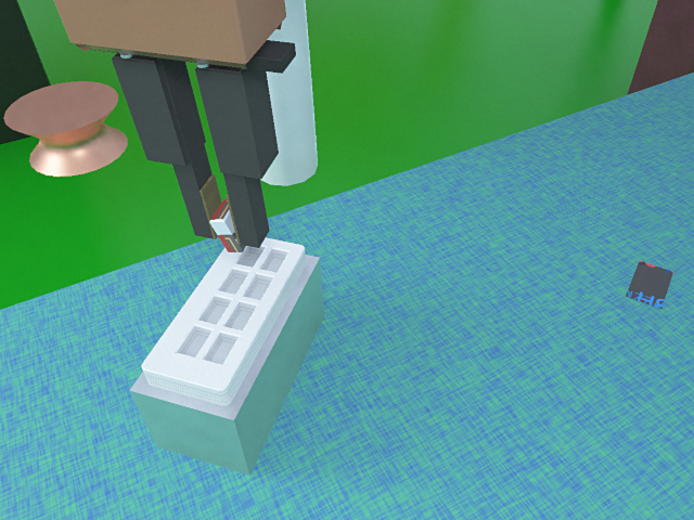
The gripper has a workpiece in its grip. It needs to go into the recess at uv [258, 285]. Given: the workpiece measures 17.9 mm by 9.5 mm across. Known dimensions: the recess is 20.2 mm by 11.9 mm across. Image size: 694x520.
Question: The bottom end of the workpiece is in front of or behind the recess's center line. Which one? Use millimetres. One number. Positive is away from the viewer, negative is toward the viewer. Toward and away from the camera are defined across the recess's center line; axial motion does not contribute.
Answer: -7.4
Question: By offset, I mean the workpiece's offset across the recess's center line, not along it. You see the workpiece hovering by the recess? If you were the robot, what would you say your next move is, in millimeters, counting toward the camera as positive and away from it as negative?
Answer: -7.4 mm
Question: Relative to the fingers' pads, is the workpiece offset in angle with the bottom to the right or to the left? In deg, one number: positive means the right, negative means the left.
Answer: 15
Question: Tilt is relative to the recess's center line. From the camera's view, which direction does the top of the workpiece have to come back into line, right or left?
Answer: Right
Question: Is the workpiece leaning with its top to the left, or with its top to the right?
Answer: Top to the left
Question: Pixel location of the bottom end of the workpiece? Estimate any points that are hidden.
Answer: (242,242)
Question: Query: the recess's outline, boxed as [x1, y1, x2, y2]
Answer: [242, 273, 273, 299]
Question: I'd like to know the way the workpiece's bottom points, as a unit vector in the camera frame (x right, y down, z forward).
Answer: [0.29, 0.69, 0.67]
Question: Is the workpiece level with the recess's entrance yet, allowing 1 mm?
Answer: no
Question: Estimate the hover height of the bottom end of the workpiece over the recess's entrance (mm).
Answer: 43.5
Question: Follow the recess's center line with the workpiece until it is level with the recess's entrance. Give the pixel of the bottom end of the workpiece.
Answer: (253,295)
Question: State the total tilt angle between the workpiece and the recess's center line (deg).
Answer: 16
